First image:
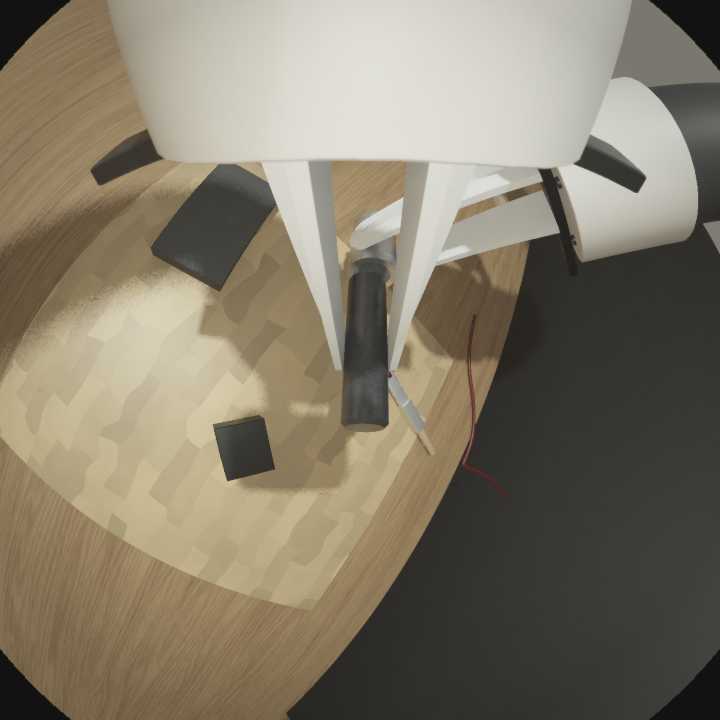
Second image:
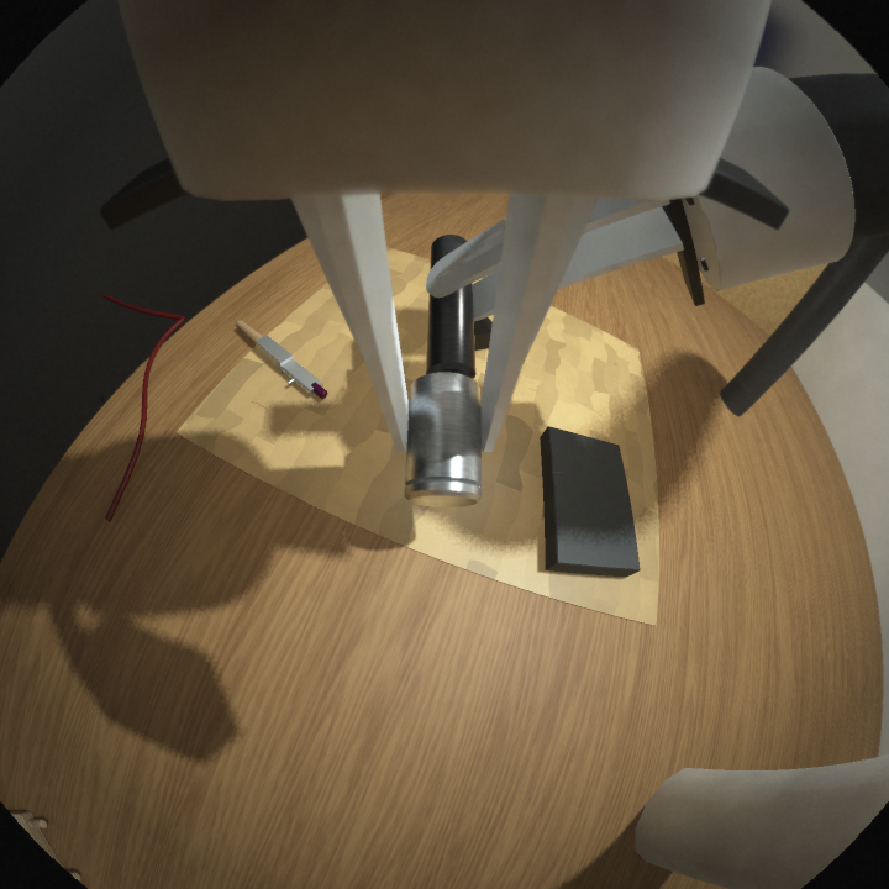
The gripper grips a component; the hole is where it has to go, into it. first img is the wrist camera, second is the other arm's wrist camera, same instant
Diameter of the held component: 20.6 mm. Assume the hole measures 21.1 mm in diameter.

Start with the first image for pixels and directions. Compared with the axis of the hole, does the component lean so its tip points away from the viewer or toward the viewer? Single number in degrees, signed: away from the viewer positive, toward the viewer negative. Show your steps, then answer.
Tip at (367, 281)
50 mm back along its center line: (365, 363)
If it were straight, that would be at (361, 363)
The difference has a component of 1.0 px toward the viewer
At about 0.88 px/mm, that's 1.0 / 0.88 = 1.1 mm
Its rear end leans asin(1.1 / 50) = 1° that way, so its tip points away from the viewer
=> 1
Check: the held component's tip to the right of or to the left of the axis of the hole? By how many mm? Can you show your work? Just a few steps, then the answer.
Tip at (367, 281), hole at (371, 274)
Gap along the axis ≈ 5.9 mm
Pushed straight in, it lands at (367, 273)
Its miss has a component of 4.2 px to the left
Scale that way ≈ 1.77 px/mm
Offset = 4.2 / 1.77 = 2.4 mm
=> Left, 2.4 mm
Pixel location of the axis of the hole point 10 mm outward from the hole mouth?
(371, 288)
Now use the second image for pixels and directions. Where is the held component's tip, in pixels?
(451, 378)
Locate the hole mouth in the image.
(445, 389)
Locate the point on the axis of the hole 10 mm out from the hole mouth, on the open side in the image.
(445, 368)
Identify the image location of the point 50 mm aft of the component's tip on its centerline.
(450, 287)
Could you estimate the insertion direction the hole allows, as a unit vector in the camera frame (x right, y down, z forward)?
[-0.02, 0.95, -0.33]
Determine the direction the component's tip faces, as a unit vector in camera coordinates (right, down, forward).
[-0.01, 0.96, -0.28]
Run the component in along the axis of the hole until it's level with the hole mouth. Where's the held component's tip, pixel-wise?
(450, 391)
